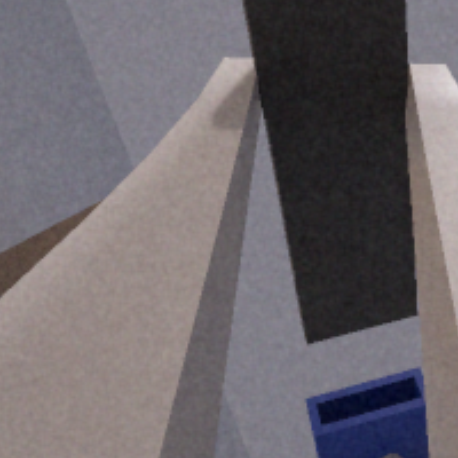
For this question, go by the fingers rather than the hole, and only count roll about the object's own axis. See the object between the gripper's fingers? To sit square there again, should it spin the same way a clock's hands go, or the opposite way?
It should spin the same way as a clock's hands, by 16°.
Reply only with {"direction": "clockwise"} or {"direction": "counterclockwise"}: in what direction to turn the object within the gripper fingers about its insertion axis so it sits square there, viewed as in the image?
{"direction": "clockwise"}
